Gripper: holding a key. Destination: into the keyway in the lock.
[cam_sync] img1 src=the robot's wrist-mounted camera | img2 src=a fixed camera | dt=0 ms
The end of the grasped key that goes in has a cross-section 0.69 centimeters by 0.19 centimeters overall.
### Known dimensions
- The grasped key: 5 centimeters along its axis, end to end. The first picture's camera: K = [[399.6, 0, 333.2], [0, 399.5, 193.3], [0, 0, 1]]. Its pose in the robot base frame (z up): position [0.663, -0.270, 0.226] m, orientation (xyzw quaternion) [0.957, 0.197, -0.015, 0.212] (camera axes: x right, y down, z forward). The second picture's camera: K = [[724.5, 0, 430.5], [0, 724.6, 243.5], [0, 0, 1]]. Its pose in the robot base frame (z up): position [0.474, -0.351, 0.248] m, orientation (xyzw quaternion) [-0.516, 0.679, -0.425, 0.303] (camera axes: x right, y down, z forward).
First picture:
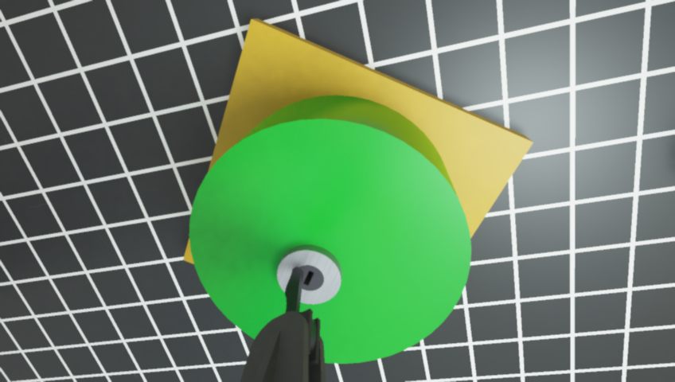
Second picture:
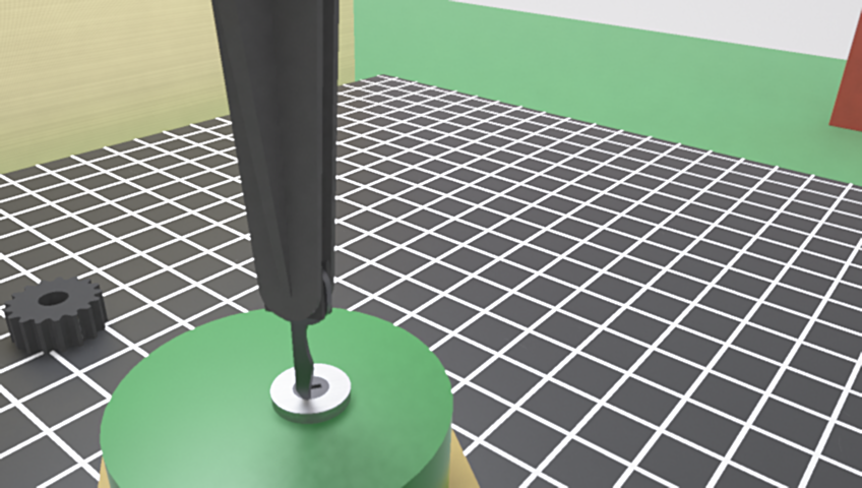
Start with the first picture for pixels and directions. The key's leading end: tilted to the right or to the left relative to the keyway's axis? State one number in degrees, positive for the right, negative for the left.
-7
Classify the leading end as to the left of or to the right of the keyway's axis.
Left
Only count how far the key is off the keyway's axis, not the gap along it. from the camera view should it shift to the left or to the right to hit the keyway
to the right
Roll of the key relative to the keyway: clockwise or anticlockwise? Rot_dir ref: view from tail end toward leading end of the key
Clockwise
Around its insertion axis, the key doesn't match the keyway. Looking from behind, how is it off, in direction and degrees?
Clockwise by 36°
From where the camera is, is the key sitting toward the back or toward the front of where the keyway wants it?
front
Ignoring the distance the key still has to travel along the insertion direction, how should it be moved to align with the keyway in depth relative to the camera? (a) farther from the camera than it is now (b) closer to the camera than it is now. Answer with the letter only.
a
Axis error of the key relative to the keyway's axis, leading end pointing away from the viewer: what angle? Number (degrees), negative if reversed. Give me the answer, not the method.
-1
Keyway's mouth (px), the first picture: [308, 278]
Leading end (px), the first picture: [295, 269]
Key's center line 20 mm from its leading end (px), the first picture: [291, 302]
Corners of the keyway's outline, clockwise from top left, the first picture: [309, 270], [314, 272], [308, 285], [303, 283]
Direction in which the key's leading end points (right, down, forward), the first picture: [0.00, -0.45, 0.89]
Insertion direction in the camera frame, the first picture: [0.11, -0.40, 0.91]
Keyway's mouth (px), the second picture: [310, 387]
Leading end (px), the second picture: [306, 398]
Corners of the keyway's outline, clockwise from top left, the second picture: [299, 387], [321, 383], [322, 387], [300, 391]
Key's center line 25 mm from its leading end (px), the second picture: [301, 331]
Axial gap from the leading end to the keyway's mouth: 0.7 mm
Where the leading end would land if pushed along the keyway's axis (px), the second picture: [306, 400]
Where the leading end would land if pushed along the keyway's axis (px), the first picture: [296, 268]
